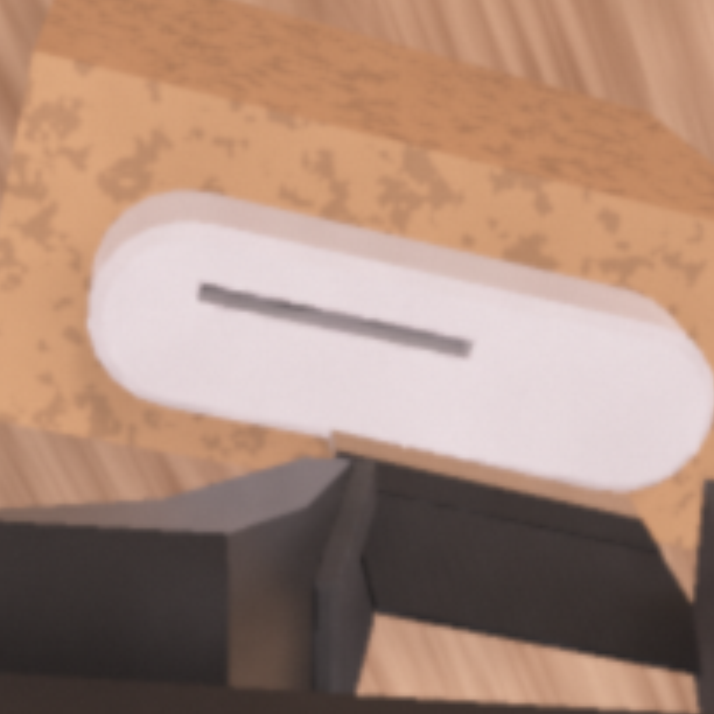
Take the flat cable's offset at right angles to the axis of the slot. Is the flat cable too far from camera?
Yes

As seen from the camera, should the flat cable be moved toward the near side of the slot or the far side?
near

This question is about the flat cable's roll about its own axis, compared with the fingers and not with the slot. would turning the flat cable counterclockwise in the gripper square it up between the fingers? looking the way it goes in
yes

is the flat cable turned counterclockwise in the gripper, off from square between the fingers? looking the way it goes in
no

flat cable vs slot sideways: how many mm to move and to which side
8 mm, left

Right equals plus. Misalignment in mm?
8 mm

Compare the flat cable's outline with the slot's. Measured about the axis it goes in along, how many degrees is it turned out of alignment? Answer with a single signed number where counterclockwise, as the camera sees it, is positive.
-2 degrees
